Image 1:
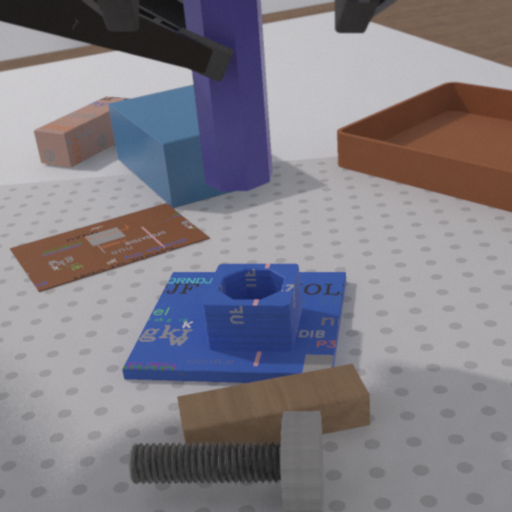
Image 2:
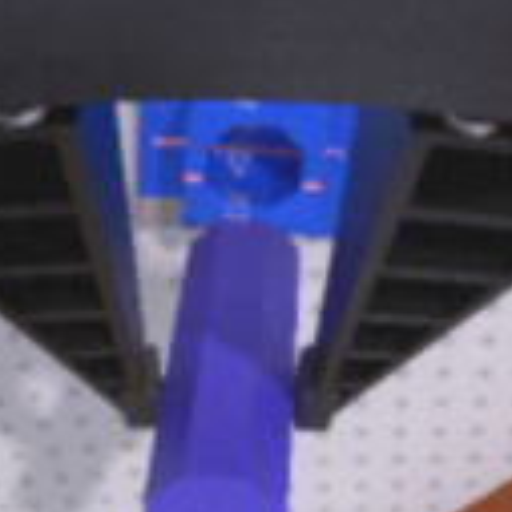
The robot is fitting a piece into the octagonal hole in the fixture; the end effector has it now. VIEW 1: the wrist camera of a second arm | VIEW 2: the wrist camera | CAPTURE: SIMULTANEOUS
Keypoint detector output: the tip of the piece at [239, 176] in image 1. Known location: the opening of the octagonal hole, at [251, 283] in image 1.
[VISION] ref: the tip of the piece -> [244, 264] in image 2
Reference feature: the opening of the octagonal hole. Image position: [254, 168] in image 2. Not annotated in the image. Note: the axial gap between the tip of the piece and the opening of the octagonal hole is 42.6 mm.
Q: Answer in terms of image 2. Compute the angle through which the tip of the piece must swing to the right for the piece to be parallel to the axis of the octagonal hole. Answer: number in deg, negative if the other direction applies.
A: -3
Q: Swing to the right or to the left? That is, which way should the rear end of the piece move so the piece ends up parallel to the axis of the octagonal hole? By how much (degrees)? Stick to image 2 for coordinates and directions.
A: 3 deg right
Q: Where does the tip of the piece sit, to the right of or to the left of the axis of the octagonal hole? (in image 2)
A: Left
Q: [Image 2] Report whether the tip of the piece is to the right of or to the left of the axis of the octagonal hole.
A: Left
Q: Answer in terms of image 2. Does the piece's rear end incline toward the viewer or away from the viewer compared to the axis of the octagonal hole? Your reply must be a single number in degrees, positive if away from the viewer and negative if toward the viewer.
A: 1
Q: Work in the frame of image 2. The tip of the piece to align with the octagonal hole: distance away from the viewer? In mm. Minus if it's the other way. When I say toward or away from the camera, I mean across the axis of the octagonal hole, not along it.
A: 0
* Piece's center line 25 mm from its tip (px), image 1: [232, 105]
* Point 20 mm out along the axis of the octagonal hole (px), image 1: [246, 234]
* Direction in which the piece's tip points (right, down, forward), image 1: [0.09, 0.82, 0.56]
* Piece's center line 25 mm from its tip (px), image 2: [235, 339]
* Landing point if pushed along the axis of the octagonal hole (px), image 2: [246, 167]
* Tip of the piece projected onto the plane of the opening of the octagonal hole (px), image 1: [250, 285]
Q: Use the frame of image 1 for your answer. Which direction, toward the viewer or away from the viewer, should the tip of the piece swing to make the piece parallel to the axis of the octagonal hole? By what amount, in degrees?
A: 3 deg toward
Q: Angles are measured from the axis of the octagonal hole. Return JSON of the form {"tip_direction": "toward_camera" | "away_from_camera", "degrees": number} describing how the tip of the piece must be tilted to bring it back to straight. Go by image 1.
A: {"tip_direction": "toward_camera", "degrees": 3}
